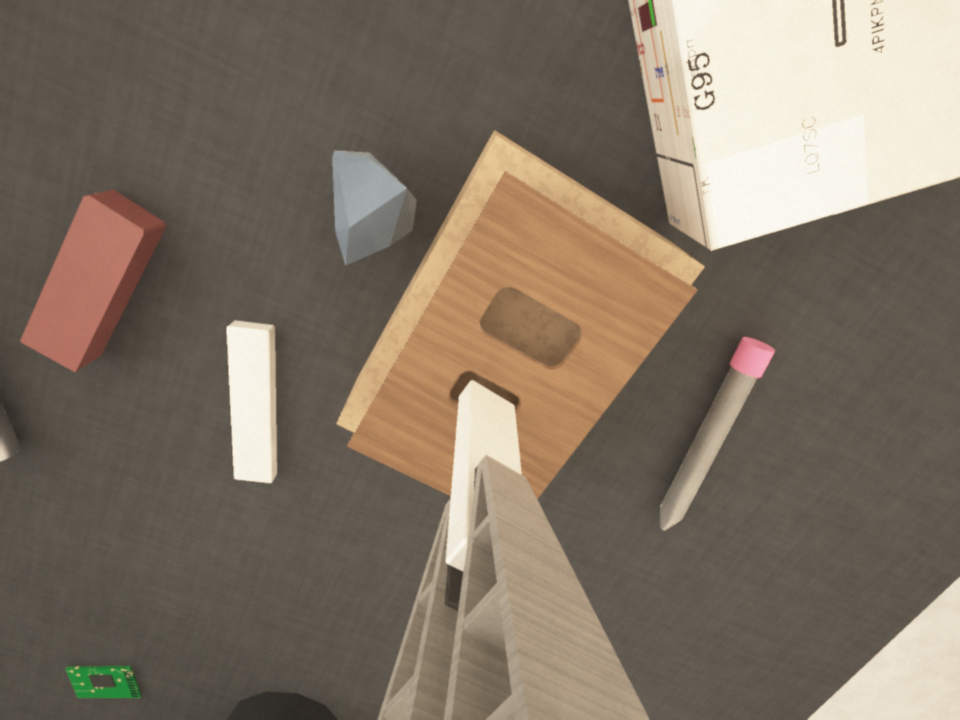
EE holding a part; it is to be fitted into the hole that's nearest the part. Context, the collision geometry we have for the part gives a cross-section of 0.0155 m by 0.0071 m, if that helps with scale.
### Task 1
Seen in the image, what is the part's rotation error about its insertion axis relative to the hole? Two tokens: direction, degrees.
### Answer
clockwise 4

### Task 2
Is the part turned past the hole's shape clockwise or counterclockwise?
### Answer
clockwise

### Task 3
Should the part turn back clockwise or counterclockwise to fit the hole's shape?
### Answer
counterclockwise

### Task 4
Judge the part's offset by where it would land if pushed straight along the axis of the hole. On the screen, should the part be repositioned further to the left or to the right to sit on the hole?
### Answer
It should be repositioned further to the left.

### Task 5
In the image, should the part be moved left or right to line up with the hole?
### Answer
Left
